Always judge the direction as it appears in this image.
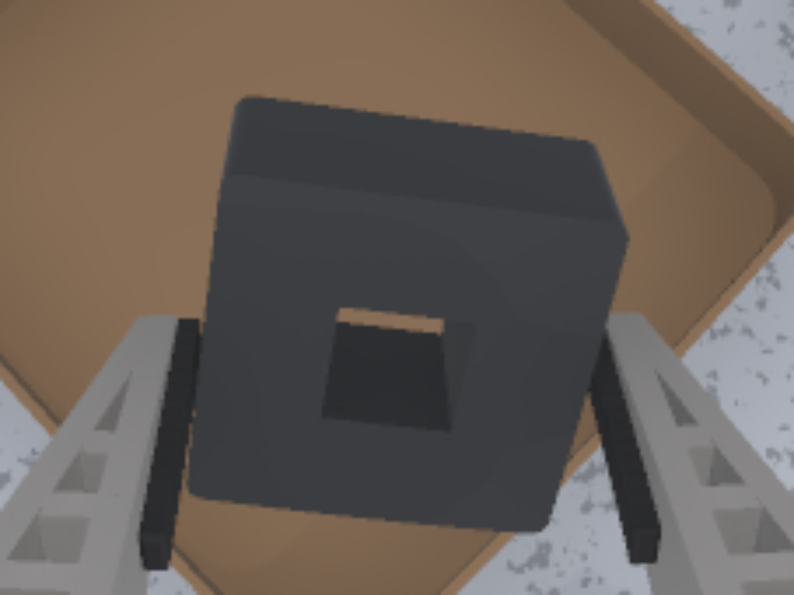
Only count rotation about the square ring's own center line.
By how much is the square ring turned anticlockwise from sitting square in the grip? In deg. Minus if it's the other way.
-9
